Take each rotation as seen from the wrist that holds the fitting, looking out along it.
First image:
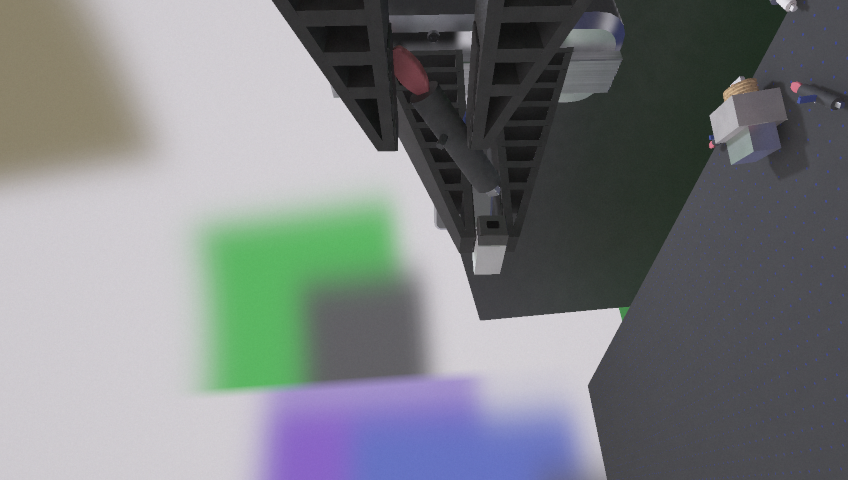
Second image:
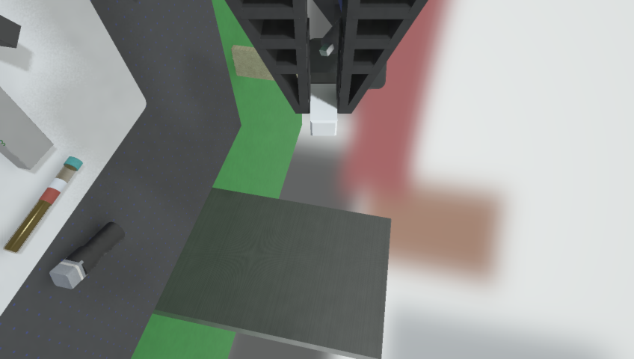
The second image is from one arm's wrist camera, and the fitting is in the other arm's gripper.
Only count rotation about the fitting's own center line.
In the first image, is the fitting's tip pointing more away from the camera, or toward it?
Away

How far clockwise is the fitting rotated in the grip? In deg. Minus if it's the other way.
23
